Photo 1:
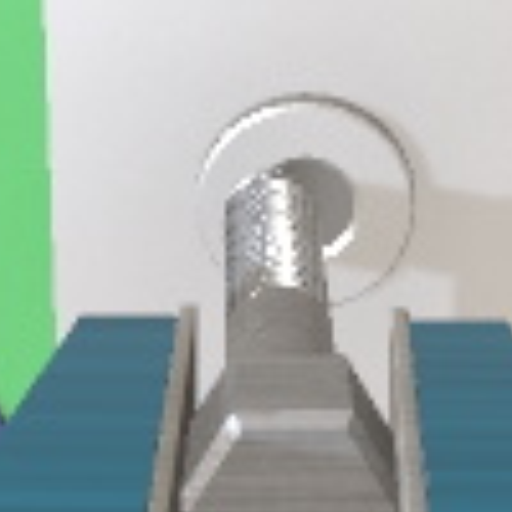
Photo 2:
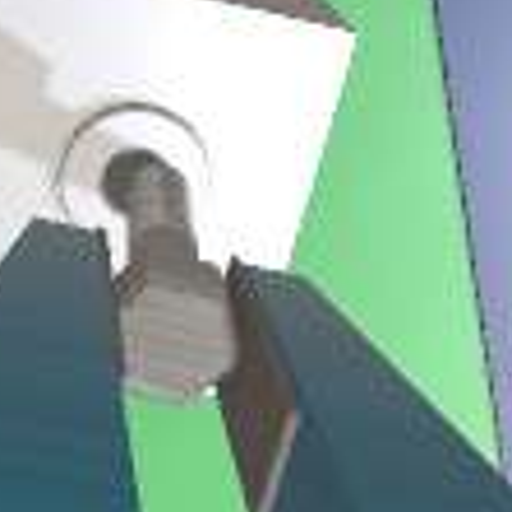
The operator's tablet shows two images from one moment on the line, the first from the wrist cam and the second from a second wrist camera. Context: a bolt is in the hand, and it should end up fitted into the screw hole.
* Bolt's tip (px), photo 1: [270, 212]
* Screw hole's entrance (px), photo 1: [305, 209]
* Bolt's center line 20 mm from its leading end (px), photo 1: [278, 331]
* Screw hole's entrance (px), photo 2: [135, 183]
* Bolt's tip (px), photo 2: [158, 193]
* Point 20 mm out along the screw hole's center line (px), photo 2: [146, 246]
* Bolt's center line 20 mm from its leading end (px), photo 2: [162, 256]
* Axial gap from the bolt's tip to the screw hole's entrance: 1.2 mm
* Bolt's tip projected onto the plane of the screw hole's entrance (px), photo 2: [158, 190]
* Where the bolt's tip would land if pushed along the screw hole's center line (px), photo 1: [270, 206]
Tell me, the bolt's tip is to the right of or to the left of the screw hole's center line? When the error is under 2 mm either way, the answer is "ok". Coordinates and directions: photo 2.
Right
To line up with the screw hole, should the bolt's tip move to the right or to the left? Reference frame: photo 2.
Left
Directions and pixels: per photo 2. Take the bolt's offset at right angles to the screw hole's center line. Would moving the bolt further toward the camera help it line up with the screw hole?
Yes
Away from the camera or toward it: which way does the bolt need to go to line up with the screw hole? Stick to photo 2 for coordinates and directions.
toward
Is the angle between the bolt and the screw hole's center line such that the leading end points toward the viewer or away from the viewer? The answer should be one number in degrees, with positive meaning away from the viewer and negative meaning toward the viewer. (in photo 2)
1
